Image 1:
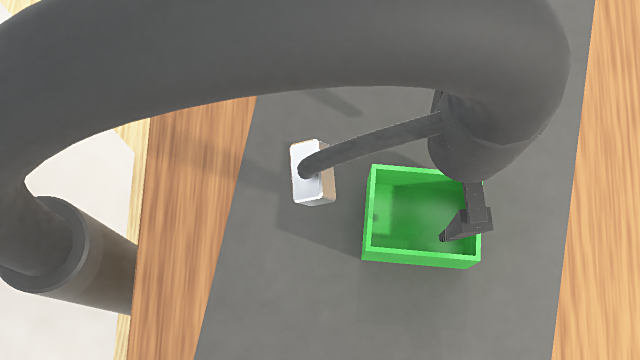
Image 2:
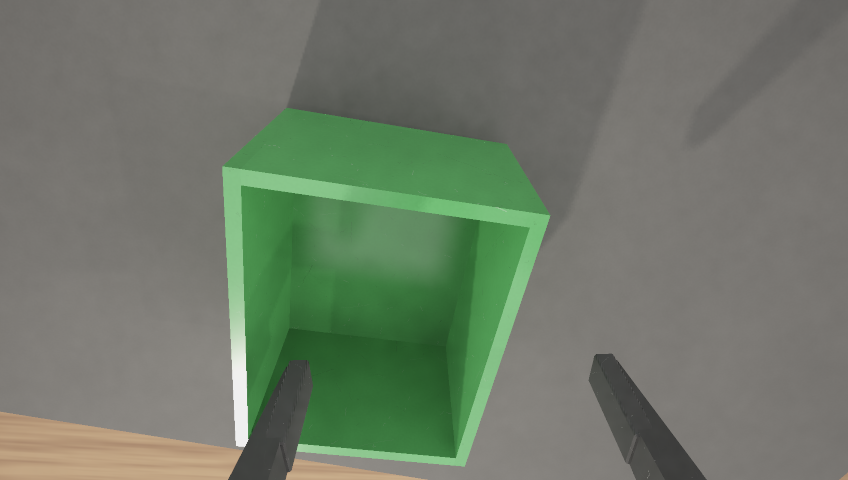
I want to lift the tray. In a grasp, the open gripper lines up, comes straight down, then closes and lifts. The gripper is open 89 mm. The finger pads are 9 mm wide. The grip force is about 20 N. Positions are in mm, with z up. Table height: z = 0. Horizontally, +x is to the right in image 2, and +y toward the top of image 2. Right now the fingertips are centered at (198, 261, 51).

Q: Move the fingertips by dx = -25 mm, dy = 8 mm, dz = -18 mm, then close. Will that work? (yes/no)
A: yes

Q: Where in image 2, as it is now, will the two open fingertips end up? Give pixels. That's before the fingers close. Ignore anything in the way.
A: (247, 317) and (506, 312)

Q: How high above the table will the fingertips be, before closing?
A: 33 mm
